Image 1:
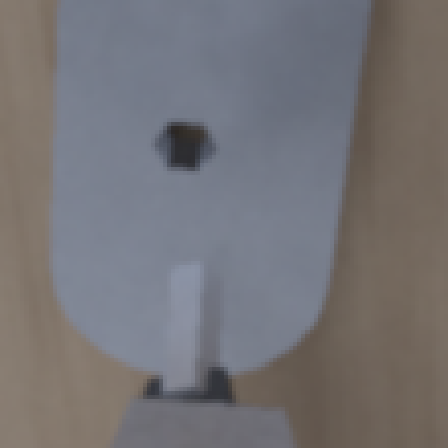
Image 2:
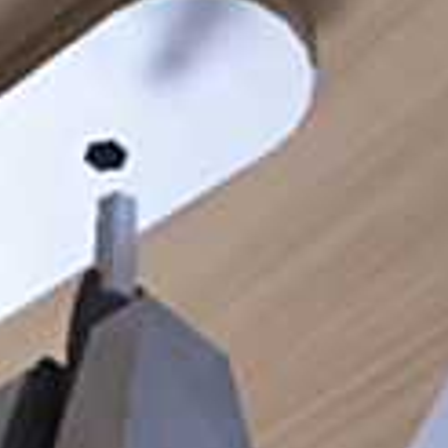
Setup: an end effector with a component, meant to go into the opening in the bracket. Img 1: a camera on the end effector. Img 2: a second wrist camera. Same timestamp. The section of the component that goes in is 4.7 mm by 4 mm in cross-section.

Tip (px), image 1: (195, 281)
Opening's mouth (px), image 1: (185, 146)
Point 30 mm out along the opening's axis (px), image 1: (153, 385)
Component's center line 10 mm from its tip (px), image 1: (189, 368)
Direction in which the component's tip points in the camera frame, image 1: [0.10, -0.70, 0.70]
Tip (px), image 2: (117, 206)
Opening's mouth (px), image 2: (106, 156)
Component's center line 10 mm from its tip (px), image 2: (114, 274)
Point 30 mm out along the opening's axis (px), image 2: (91, 368)
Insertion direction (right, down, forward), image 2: [0.11, -0.74, 0.66]
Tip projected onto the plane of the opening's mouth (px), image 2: (122, 125)
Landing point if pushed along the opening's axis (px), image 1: (205, 191)
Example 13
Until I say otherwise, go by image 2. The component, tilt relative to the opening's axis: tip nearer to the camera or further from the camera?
Further
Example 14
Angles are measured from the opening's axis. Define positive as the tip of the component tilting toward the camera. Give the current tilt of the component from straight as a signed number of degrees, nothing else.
-3.0
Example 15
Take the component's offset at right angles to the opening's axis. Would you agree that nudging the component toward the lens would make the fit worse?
Yes
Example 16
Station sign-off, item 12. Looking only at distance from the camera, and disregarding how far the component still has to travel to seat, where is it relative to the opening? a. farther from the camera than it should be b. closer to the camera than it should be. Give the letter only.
b
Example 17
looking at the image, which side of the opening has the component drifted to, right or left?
right
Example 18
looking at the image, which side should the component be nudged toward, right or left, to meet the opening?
left
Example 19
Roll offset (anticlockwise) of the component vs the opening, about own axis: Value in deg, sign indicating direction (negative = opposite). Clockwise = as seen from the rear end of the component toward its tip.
19.3
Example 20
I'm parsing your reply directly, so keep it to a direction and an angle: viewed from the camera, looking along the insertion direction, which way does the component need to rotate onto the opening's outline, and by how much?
clockwise 19.3°
